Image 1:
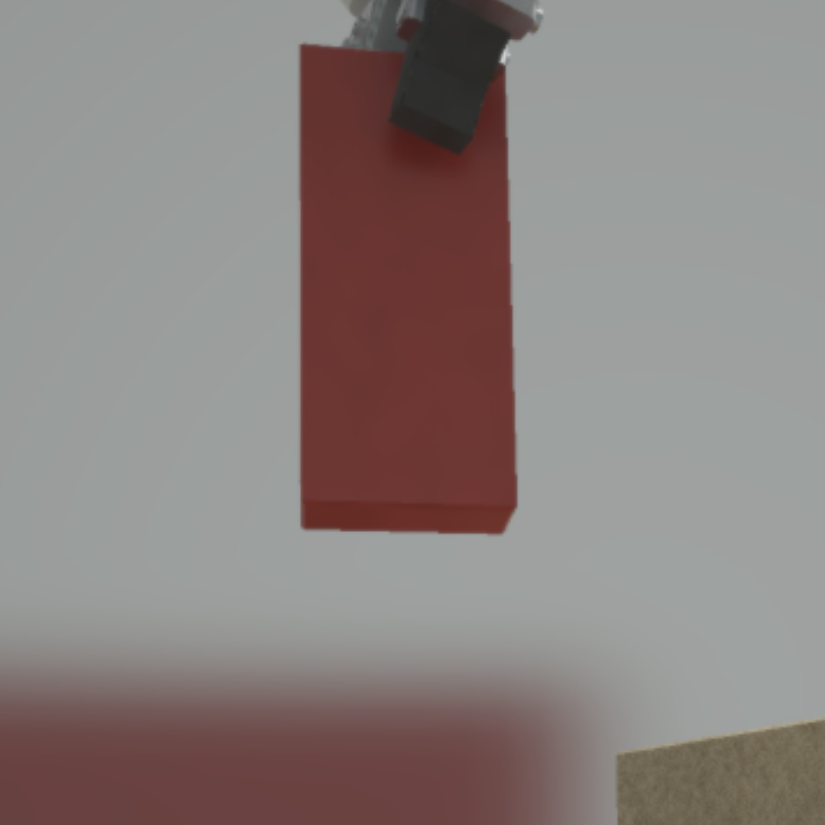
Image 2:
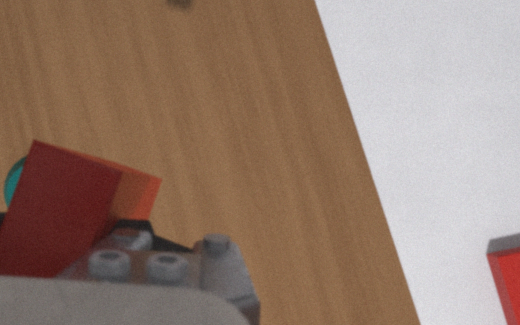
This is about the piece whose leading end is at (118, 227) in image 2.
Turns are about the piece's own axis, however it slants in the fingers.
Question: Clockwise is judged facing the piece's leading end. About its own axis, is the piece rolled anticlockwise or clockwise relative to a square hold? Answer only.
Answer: Anticlockwise
